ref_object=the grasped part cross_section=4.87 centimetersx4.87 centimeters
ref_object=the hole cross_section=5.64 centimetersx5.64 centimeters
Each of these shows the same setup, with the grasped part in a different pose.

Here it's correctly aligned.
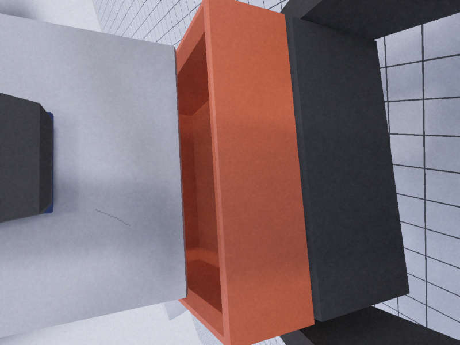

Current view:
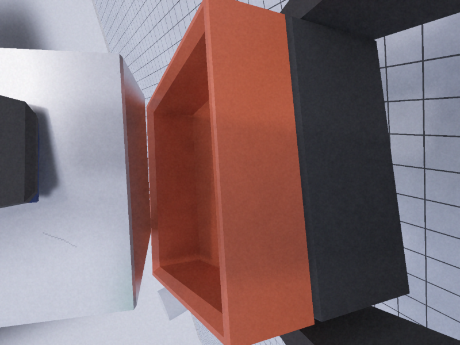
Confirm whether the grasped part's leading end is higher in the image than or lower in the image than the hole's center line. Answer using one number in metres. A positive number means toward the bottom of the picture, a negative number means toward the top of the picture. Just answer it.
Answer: -0.002
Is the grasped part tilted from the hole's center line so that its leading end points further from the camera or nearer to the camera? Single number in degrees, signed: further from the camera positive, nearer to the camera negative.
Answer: -14
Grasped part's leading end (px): [141, 173]
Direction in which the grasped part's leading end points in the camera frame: [0.98, -0.04, 0.21]

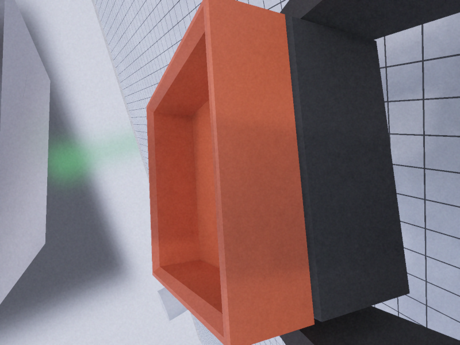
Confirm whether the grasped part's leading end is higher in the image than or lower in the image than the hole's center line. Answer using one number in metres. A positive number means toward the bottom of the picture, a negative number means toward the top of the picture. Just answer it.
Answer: -0.006
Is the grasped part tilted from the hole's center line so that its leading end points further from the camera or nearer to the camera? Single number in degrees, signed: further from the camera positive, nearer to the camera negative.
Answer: -1
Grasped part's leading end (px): [32, 155]
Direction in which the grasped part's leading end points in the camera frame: [0.90, 0.02, 0.43]

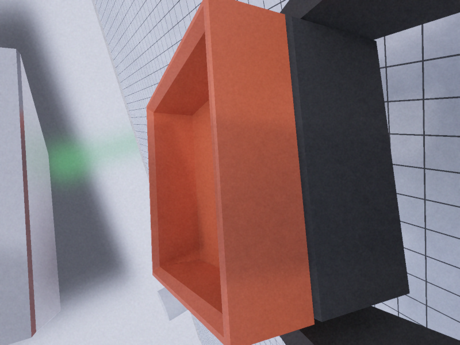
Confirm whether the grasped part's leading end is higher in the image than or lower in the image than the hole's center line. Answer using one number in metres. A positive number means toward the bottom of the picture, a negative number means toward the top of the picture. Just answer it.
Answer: 0.006
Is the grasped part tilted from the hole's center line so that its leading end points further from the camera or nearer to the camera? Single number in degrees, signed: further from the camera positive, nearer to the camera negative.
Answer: 2
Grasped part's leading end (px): [44, 208]
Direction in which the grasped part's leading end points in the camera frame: [0.87, -0.09, 0.48]

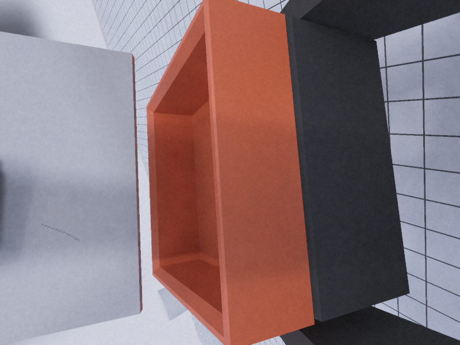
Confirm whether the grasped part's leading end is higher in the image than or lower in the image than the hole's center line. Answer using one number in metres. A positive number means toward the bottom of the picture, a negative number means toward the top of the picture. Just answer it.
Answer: 0.002
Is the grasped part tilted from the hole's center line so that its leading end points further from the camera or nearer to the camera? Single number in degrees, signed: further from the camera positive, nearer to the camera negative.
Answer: 0
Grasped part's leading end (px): [124, 187]
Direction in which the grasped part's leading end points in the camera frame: [0.90, -0.01, 0.44]

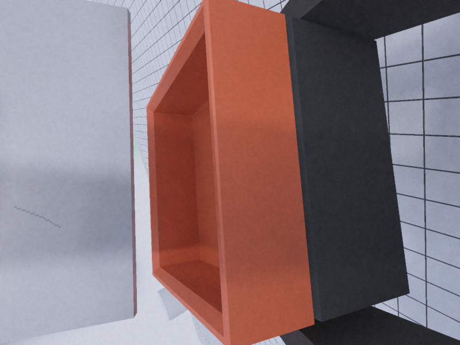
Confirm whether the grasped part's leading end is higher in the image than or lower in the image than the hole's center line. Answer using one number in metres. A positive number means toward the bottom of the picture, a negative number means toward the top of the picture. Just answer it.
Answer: -0.002
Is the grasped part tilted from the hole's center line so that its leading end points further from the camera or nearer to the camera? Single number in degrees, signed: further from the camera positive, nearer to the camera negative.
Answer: -5
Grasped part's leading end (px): [128, 172]
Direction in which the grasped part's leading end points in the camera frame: [0.93, -0.01, 0.37]

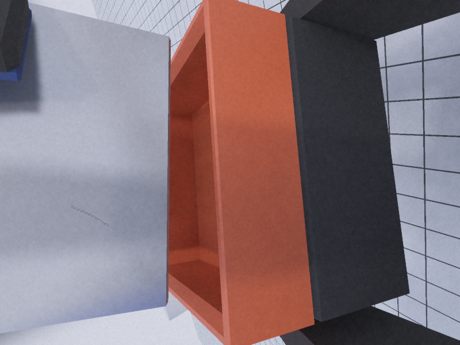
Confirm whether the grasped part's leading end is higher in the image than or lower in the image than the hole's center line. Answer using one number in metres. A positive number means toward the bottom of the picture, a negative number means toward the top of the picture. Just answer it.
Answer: -0.001
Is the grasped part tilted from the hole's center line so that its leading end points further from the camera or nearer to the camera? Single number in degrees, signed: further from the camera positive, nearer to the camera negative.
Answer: -1
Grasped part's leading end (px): [147, 177]
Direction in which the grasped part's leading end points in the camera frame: [0.90, 0.04, 0.43]

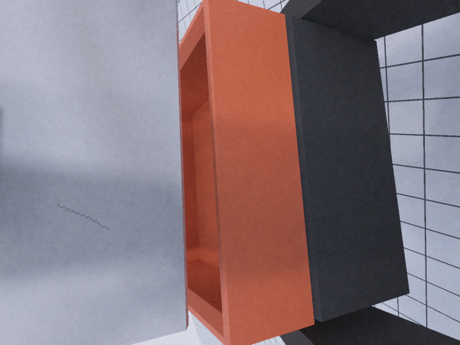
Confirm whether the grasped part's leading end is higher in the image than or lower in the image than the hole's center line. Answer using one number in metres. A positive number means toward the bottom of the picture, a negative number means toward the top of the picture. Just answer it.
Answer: -0.002
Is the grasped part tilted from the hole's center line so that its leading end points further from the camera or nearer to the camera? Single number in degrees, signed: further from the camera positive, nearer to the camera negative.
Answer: 1
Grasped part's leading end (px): [149, 171]
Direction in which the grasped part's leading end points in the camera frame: [0.89, 0.01, 0.45]
